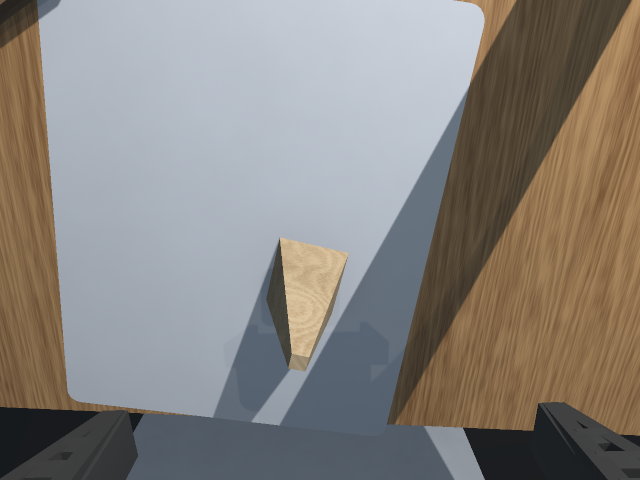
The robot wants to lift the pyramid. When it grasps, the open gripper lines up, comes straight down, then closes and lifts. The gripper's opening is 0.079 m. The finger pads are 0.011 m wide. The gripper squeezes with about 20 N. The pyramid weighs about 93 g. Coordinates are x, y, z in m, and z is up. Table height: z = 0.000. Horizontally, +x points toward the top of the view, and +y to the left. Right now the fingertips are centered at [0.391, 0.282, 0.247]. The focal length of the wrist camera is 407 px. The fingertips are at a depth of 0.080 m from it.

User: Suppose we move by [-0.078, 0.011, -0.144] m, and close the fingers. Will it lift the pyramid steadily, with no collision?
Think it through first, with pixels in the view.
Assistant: Open fingertips: [241, 349] and [374, 346]
Their height above the table: 0.103 m
Way in: clear.
The fingers overlap it by 0.014 m from their tips.
Width at the pads: 0.019 m
Once gripped, the pads press on it about 10° from head-on.
Weight: about 93 g
Center of mass: [304, 295], 0.001 m horizontally from the middle of where it's gripped
The pads can hold that.
Answer: Yes
